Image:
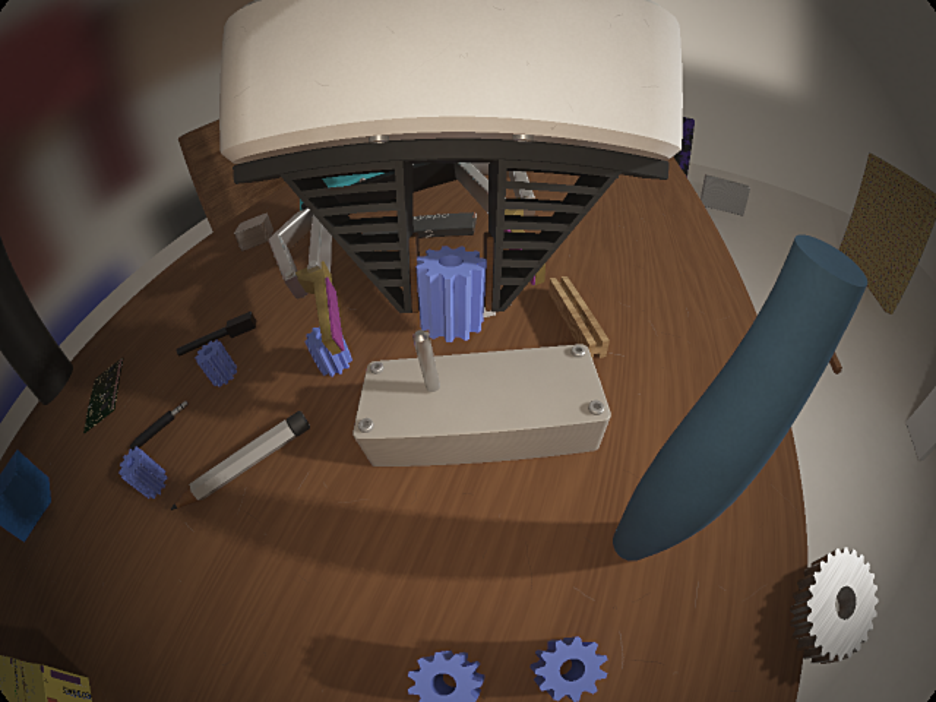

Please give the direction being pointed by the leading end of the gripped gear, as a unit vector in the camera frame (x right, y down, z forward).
[-0.02, 0.74, 0.68]
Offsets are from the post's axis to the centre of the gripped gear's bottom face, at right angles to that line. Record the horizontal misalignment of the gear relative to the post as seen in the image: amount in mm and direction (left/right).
11.1 mm right
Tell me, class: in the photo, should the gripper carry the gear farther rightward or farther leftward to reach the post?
It should carry it farther leftward.
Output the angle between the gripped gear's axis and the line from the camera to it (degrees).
52 degrees
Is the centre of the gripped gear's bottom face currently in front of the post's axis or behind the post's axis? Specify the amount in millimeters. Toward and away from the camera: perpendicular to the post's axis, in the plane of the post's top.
in front, 6.1 mm
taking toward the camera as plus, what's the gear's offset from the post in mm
+6.1 mm
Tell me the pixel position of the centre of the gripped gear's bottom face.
(451, 321)
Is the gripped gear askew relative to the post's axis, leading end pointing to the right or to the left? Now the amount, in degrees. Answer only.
left, 6 degrees
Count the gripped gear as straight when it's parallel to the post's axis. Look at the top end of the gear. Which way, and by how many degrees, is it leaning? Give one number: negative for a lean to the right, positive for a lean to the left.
-6°
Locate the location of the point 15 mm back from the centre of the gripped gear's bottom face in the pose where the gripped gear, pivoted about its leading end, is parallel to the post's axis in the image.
(445, 283)
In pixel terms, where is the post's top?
(420, 332)
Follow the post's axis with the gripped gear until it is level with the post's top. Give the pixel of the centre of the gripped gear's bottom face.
(454, 337)
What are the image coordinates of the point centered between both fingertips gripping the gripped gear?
(451, 305)
